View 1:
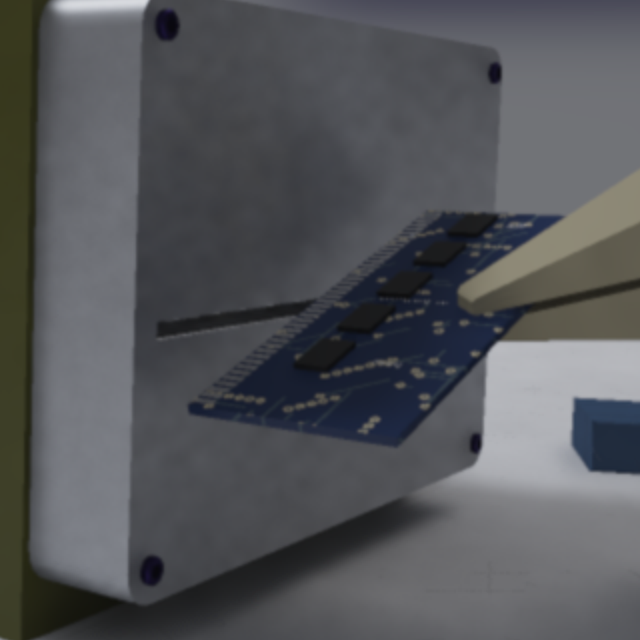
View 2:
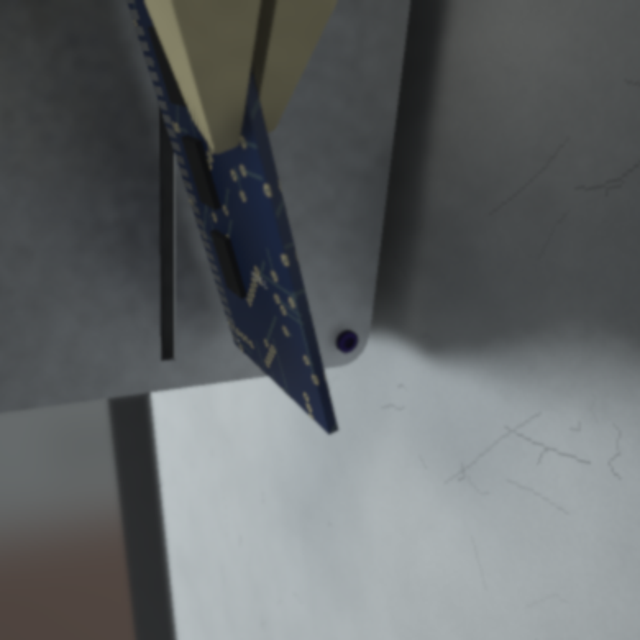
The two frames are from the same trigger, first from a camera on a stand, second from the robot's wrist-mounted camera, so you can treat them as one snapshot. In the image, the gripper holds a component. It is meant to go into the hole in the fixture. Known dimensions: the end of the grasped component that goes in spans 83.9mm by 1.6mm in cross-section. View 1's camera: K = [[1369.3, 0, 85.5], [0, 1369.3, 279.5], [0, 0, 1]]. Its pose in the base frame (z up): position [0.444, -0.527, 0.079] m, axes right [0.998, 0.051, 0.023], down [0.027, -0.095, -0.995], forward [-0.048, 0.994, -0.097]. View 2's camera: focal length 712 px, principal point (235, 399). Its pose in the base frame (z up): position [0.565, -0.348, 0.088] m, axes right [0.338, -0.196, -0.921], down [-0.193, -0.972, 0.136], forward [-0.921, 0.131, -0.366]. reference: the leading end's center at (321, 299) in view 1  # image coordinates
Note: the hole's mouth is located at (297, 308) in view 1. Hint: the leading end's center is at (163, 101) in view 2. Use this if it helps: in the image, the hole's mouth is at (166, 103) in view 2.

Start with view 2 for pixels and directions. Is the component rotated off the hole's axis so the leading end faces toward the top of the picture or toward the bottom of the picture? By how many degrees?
Up, 1°
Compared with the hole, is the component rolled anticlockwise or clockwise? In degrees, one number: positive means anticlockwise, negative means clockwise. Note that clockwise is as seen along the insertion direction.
+19
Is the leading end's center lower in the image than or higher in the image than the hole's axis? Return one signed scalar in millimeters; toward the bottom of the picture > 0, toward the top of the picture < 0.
0
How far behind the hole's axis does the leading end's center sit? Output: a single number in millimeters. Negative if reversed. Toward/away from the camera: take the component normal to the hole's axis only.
-2
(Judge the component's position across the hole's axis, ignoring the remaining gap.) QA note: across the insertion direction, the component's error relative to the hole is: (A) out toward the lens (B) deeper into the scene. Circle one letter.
A
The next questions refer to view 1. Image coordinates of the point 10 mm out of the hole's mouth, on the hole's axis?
(349, 314)
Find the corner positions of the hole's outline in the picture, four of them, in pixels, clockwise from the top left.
(162, 322), (400, 286), (400, 298), (161, 338)
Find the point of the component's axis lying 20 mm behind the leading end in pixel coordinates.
(429, 309)
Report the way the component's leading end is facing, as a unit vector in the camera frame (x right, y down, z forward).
[-0.77, -0.07, 0.63]
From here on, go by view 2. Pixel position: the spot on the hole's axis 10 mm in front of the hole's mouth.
(188, 108)
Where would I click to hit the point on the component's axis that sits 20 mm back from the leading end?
(211, 115)
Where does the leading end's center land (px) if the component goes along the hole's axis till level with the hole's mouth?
(154, 100)
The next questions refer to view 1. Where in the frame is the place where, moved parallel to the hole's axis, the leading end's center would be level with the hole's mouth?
(299, 297)
